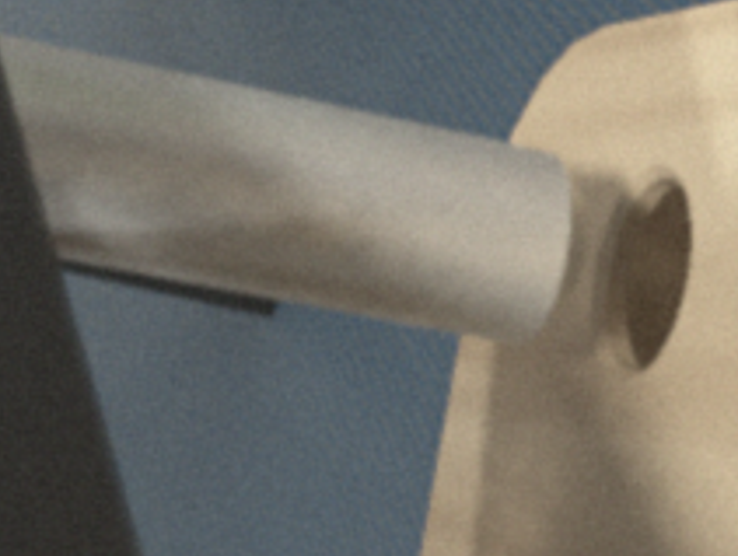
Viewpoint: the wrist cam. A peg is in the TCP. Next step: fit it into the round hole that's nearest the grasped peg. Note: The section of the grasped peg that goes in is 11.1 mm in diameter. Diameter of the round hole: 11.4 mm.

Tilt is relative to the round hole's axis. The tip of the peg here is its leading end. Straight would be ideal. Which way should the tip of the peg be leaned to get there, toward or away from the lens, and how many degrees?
Away from the lens, 3.6°

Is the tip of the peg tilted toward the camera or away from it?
toward

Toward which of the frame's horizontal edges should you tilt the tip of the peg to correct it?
Toward the bottom edge

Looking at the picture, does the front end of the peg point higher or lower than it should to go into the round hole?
higher

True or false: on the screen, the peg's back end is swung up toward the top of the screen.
False
